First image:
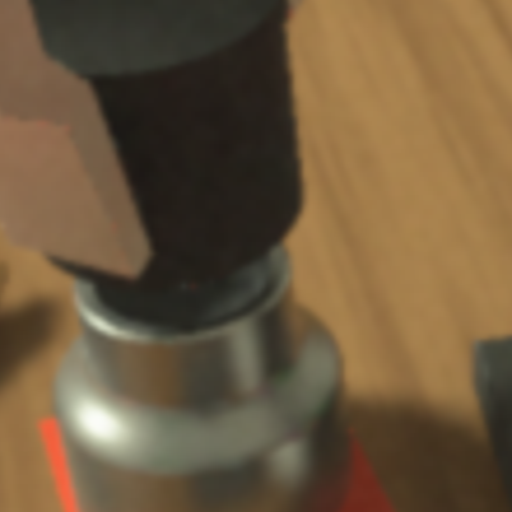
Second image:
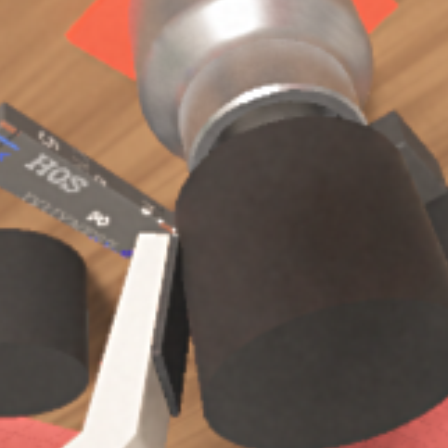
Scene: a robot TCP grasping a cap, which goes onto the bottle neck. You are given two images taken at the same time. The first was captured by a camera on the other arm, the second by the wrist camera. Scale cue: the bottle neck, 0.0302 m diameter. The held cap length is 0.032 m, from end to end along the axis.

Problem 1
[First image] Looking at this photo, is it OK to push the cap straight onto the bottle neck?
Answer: Yes. It's lined up and straight, so slide it straight on.
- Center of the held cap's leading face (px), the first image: (168, 207)
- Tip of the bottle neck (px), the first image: (181, 270)
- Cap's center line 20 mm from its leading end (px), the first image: (147, 78)
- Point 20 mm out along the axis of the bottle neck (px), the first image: (162, 147)
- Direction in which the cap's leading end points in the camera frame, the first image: [0.08, 0.79, 0.61]
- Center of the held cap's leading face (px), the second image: (294, 207)
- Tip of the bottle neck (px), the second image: (282, 161)
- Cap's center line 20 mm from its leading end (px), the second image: (323, 311)
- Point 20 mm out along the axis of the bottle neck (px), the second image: (310, 254)
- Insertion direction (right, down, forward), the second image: [-0.24, -0.76, 0.60]
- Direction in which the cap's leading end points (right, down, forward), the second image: [-0.23, -0.77, 0.60]
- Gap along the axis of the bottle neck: 10.6 mm
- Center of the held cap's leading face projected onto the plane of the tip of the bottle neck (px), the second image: (280, 159)
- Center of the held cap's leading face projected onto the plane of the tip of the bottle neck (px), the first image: (178, 271)
